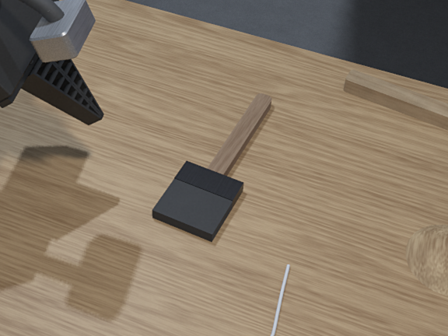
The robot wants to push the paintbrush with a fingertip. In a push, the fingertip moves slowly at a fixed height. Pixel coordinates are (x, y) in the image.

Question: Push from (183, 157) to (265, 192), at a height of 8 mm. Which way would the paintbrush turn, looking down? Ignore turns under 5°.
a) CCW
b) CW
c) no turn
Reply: b
